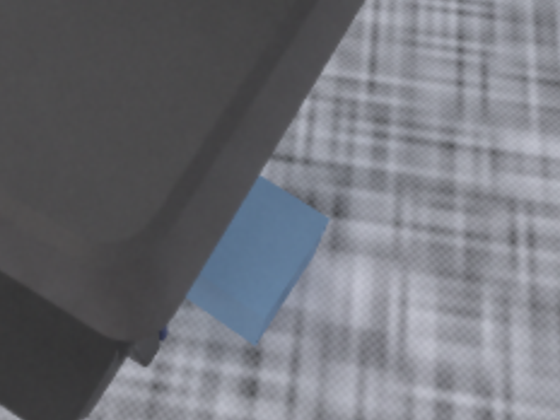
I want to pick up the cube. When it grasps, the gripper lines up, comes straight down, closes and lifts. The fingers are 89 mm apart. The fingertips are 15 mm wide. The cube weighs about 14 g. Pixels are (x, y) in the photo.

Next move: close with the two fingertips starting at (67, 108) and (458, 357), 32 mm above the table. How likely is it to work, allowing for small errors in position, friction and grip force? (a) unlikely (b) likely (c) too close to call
a
